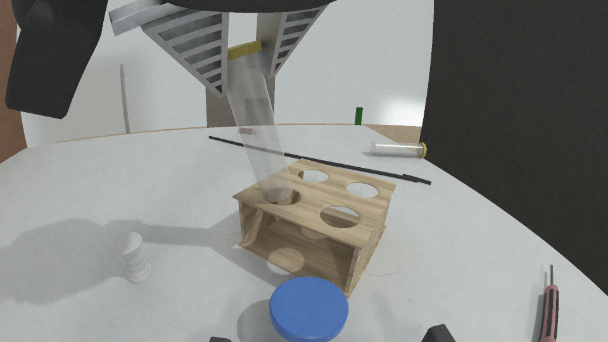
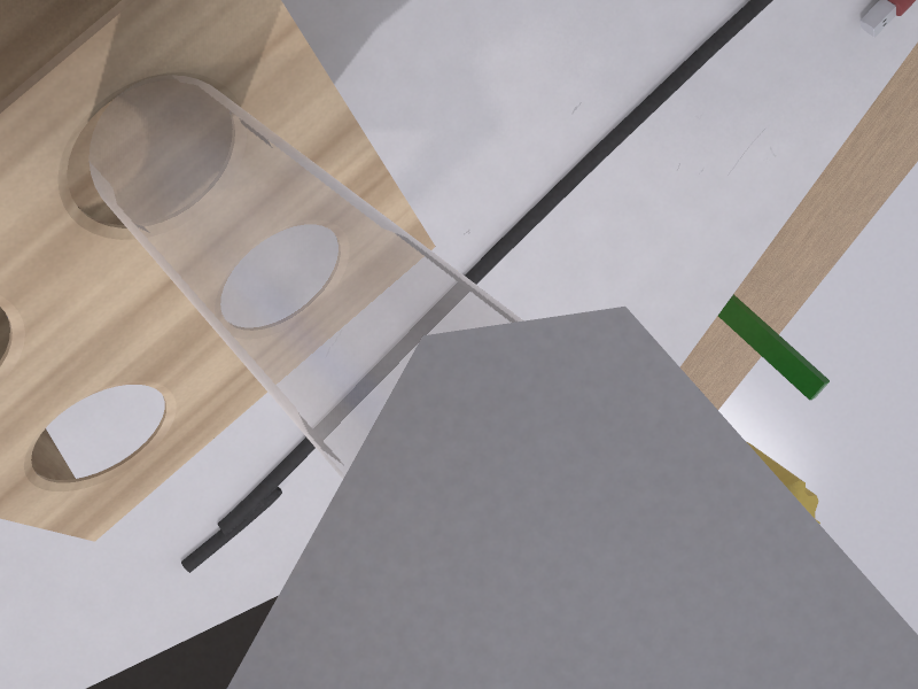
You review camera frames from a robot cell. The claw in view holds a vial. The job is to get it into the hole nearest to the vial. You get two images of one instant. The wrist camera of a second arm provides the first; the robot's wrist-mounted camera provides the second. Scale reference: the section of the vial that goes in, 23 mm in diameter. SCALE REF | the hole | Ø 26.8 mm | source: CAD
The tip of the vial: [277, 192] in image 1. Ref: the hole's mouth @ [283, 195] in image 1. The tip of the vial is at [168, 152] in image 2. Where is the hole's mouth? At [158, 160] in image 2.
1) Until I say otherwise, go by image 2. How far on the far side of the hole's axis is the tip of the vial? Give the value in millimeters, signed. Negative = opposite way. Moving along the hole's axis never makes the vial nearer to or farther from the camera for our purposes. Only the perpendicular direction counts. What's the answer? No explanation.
-4
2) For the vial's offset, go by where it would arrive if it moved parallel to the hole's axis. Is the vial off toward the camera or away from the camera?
toward the camera
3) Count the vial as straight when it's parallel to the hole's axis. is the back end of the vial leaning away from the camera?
no
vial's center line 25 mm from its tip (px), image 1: [268, 163]
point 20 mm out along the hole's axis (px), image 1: [283, 170]
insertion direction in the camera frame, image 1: [-0.05, 0.92, 0.40]
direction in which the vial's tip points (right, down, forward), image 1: [0.18, 0.80, 0.57]
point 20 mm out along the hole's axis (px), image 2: [225, 245]
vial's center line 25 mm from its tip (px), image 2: [242, 221]
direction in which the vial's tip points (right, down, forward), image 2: [-0.58, -0.49, 0.66]
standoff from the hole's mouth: 3 mm
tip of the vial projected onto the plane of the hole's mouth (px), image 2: [157, 138]
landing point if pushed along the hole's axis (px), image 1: [277, 196]
